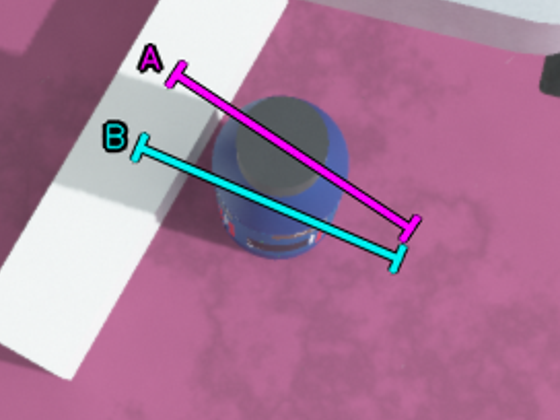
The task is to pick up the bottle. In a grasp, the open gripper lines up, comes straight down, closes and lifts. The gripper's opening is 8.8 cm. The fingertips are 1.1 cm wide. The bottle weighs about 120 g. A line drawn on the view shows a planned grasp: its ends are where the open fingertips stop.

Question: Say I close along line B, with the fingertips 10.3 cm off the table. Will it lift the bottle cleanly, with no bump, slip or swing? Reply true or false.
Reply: false
